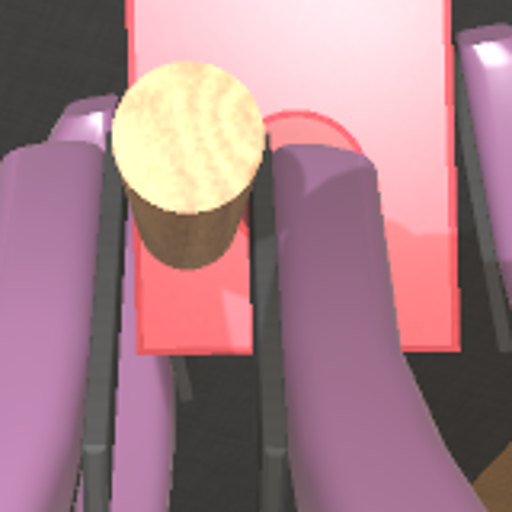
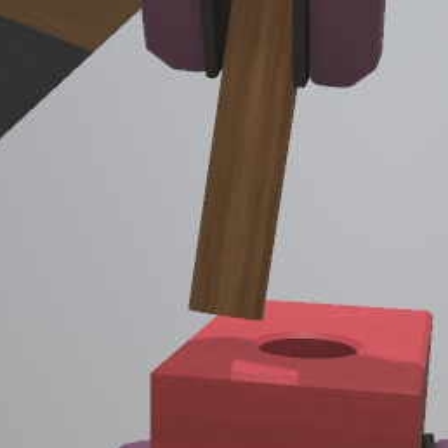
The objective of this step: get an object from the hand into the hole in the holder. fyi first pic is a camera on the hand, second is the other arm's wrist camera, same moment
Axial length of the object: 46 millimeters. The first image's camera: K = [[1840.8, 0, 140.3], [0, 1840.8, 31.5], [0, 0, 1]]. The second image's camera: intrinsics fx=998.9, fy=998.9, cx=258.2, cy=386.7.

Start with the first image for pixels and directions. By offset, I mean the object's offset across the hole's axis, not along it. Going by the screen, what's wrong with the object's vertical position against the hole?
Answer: It's low
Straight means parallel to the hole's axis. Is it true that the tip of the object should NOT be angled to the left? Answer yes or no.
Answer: yes
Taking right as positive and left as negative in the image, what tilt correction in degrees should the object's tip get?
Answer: 5°
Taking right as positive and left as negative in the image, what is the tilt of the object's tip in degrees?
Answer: -5°
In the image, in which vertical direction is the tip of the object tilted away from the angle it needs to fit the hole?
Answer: Down
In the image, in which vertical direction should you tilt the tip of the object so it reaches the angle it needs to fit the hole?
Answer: Up
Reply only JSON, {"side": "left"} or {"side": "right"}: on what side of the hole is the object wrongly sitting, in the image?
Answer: {"side": "left"}
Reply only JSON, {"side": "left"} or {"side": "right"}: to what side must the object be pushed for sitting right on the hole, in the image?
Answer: {"side": "right"}
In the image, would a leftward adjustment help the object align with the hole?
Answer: No
